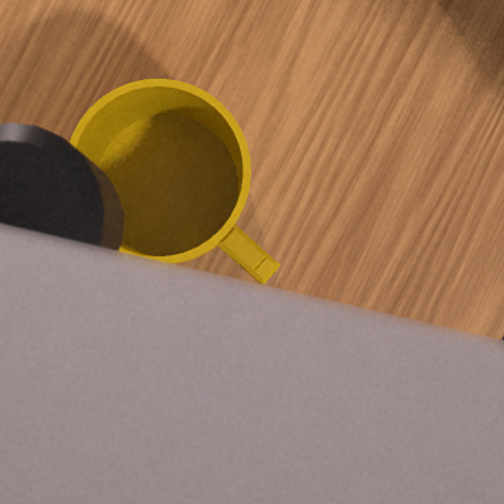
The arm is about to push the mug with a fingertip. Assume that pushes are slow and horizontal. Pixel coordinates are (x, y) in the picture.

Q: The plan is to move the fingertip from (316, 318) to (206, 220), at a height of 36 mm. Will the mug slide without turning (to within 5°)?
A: Yes
